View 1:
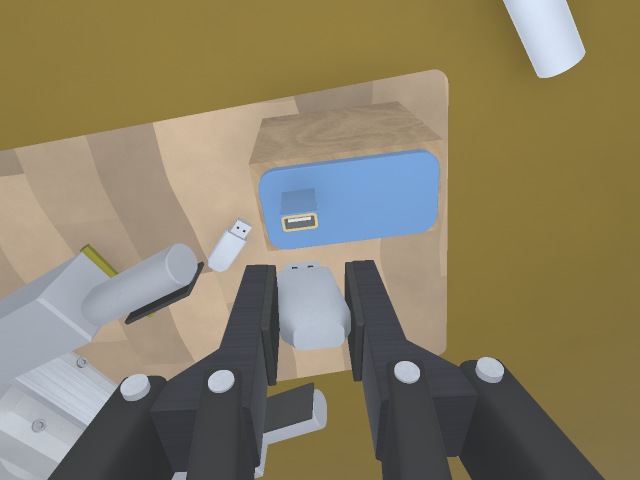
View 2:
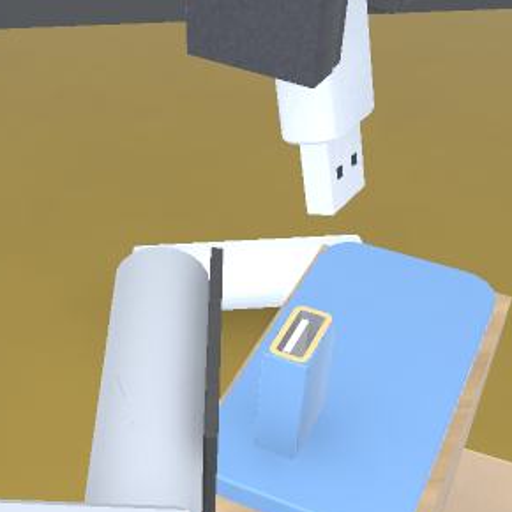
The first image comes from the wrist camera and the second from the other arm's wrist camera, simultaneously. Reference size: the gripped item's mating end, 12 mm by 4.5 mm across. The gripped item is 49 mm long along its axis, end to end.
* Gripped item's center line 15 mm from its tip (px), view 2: (327, 105)
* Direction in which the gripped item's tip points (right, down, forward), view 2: [0.18, 0.85, 0.49]
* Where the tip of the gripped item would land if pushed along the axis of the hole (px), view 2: (316, 338)
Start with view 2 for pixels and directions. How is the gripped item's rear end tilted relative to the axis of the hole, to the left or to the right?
Left
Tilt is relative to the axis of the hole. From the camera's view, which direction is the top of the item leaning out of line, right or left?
Left
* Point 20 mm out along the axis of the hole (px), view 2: (313, 241)
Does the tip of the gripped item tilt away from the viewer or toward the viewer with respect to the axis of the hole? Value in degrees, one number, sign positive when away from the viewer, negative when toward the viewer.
-10.0
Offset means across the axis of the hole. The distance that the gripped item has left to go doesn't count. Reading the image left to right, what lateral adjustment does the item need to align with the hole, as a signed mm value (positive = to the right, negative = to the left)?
-3 mm
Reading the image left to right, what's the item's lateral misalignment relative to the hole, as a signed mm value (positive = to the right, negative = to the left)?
+3 mm
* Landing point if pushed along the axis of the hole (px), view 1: (300, 228)
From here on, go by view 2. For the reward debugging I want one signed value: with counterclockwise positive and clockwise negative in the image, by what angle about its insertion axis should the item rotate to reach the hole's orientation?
5.4°
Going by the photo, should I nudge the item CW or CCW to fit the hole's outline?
Nudge it 5.4° CCW.
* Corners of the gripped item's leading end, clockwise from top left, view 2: (306, 214), (339, 185), (365, 186), (333, 216)
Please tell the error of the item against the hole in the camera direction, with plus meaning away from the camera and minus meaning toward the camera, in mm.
-1 mm
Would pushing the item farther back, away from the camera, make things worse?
No
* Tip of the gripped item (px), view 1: (301, 267)
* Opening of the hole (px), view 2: (301, 333)
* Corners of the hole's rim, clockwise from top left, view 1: (283, 219), (314, 215), (315, 225), (285, 229)
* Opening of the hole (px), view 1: (299, 222)
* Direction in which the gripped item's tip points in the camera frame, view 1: [-0.13, -0.26, 0.96]
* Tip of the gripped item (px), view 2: (336, 200)
